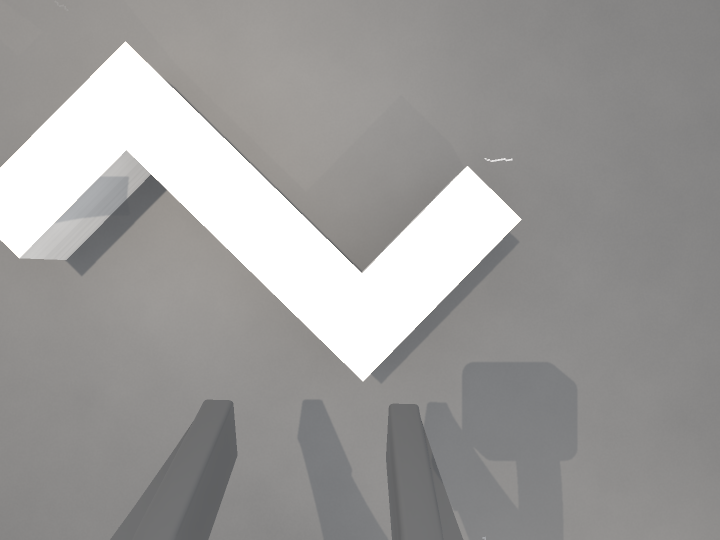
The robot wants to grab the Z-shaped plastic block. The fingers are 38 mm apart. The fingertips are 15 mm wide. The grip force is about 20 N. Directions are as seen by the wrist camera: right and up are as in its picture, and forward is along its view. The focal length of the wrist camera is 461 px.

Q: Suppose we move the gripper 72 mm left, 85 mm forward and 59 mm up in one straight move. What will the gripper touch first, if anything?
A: The Z-shaped plastic block

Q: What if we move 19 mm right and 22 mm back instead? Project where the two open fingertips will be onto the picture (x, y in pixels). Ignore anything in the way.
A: (302, 465) and (488, 469)

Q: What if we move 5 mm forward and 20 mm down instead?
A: (240, 499) and (386, 501)
